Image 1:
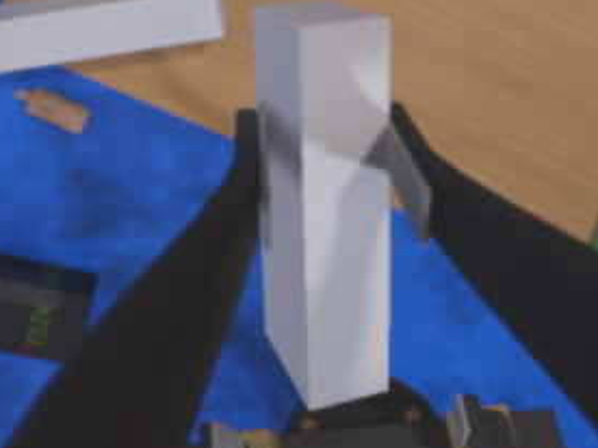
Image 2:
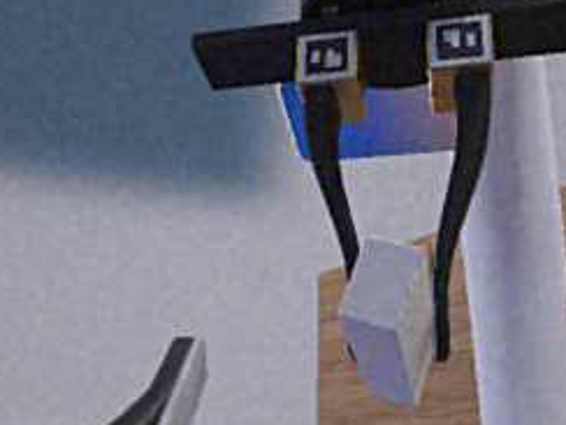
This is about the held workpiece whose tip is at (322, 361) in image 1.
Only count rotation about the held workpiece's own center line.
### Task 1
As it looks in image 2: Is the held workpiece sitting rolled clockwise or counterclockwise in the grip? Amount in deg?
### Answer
18° clockwise
